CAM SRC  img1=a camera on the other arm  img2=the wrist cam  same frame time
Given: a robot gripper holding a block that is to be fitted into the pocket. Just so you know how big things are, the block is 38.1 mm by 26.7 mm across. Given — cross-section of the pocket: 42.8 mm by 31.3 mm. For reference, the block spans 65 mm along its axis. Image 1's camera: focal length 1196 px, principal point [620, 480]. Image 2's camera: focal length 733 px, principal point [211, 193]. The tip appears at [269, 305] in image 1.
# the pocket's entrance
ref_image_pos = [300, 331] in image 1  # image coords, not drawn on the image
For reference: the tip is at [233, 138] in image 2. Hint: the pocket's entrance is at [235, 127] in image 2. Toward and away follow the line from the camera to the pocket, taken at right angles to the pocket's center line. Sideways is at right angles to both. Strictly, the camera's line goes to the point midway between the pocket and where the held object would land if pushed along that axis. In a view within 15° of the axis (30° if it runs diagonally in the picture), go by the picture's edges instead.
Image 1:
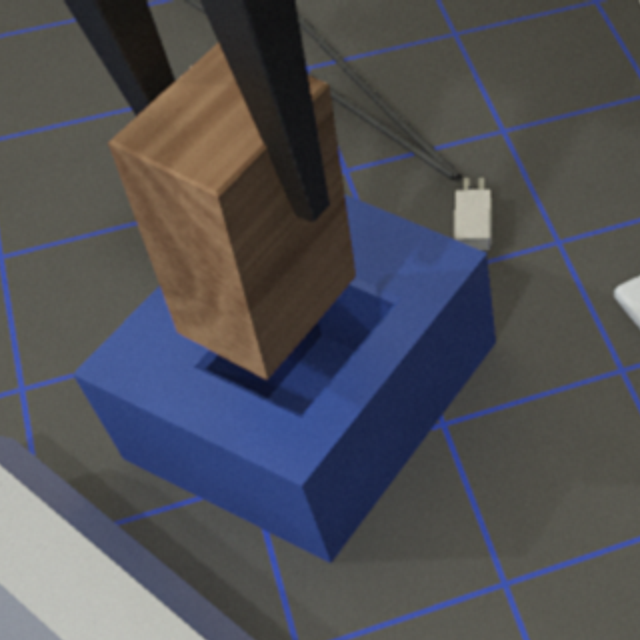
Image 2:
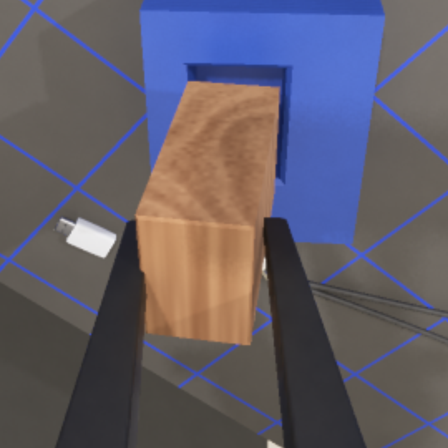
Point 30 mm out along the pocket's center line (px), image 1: [275, 253]
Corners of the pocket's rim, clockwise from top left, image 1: [299, 258], [393, 299], [301, 411], [203, 364]
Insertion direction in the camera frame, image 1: [-0.02, 0.54, 0.84]
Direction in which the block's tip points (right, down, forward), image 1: [-0.10, 0.50, 0.86]
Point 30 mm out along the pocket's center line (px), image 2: [231, 181]
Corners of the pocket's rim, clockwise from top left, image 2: [186, 67], [286, 70], [280, 181], [189, 178]
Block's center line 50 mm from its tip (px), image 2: [205, 245]
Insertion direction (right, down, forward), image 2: [0.07, -0.60, 0.80]
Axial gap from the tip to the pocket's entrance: 17.8 mm
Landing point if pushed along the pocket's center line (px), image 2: [235, 109]
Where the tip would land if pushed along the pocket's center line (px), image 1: [284, 349]

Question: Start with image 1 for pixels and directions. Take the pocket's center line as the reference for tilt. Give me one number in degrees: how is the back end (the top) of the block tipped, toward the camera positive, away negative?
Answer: +4°

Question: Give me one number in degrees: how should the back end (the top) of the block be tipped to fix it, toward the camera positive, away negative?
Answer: -4°

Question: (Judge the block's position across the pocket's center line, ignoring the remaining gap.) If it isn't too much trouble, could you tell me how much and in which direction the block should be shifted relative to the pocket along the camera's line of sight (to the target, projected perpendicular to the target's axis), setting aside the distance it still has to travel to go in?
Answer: 4.5 mm away from the camera

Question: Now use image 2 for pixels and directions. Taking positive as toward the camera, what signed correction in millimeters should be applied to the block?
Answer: -7.0 mm

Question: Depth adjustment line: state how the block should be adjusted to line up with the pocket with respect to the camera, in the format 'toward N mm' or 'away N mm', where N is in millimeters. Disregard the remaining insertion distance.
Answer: away 7.0 mm
